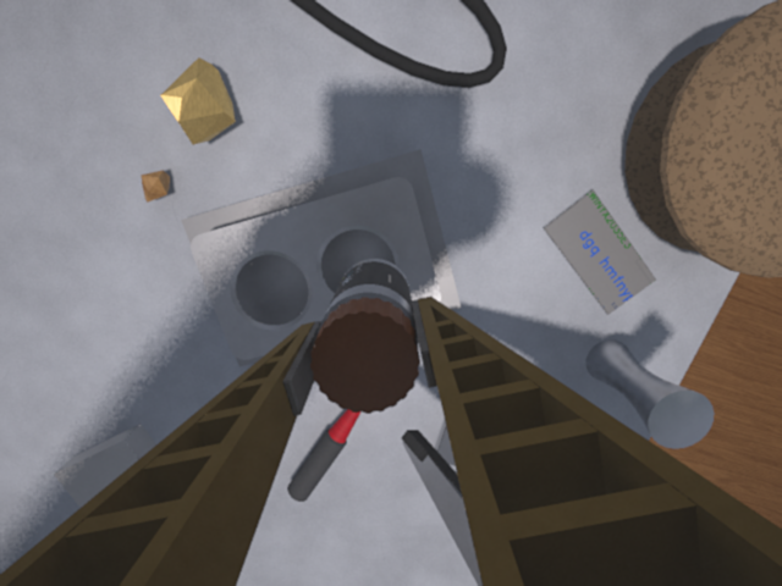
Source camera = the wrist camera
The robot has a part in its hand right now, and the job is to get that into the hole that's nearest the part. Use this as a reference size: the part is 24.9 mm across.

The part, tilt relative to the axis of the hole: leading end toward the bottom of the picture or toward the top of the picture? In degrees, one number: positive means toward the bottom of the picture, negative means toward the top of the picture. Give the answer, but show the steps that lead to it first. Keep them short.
Leading end at [374, 291]
50 mm back along its center line: [368, 338]
If it were straight, that would be at [367, 339]
The difference has a component of 1.4 px toward the top of the picture
At about 3.76 px/mm, that's 1.4 / 3.76 = 0.4 mm
Its tail end leans asin(0.4 / 50) = 0° that way
=> 0
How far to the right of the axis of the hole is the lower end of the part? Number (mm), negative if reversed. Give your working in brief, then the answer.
Leading end at [374, 291], hole at [357, 267]
Gap along the axis ≈ 33.5 mm
Pushed straight in, it lands at [377, 273]
Its miss has a component of 19.7 px to the right
Scale that way ≈ 2.29 px/mm
Offset = 19.7 / 2.29 = 8.6 mm
=> 8.6
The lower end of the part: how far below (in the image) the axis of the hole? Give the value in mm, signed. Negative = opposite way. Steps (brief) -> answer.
Leading end at [374, 291], hole at [357, 267]
Gap along the axis ≈ 33.5 mm
Pushed straight in, it lands at [377, 273]
Its miss has a component of 5.9 px toward the bottom of the picture
Scale that way ≈ 2.25 px/mm
Offset = 5.9 / 2.25 = 2.6 mm
=> 2.6
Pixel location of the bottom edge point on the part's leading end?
[375, 319]
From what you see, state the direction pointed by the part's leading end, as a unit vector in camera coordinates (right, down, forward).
[0.00, -0.24, 0.97]
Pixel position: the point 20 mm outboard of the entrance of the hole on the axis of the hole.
[354, 276]
